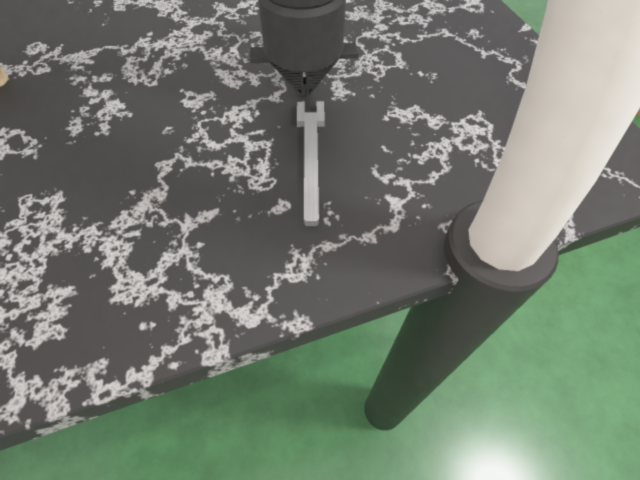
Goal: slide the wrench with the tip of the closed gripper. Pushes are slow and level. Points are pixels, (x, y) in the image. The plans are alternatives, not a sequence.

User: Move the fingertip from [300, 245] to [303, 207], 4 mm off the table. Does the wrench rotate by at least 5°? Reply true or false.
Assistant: false

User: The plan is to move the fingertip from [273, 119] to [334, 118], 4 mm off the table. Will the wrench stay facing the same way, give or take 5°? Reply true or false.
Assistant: false

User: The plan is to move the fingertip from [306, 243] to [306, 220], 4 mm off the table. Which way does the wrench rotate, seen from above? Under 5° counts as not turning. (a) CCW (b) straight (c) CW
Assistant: b

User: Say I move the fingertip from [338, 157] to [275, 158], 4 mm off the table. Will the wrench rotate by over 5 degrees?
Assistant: Yes

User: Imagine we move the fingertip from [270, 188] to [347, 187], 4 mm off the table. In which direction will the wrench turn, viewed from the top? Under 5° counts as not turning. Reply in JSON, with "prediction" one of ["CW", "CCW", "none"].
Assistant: {"prediction": "CCW"}

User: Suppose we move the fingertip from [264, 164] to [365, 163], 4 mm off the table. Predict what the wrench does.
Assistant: It slides, and turns counterclockwise by about 45° (seen from above).

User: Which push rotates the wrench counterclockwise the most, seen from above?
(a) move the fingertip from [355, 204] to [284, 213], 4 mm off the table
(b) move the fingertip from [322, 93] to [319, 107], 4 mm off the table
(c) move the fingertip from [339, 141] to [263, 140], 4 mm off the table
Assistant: (c)

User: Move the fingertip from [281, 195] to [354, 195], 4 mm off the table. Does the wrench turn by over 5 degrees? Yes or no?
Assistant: Yes

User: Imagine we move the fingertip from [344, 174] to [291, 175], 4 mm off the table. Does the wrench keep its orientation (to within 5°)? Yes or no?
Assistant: No

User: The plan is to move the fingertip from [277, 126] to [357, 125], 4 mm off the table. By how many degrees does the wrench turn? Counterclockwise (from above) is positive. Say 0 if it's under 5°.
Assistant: -44

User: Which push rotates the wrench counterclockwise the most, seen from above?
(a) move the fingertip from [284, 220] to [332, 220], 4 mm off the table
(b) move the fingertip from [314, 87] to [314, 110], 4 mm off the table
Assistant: (a)
